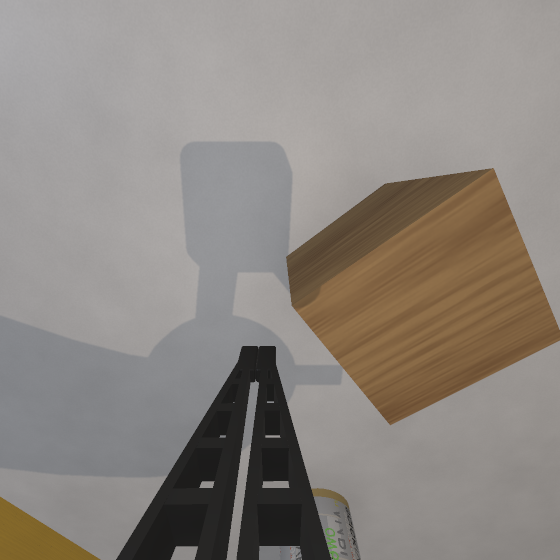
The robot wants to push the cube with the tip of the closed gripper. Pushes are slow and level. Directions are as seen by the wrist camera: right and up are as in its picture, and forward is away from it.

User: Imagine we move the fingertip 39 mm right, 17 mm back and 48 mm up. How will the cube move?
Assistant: It slides, and turns clockwise by about 35° (seen from above).

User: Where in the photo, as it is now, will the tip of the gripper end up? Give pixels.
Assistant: [351, 247]
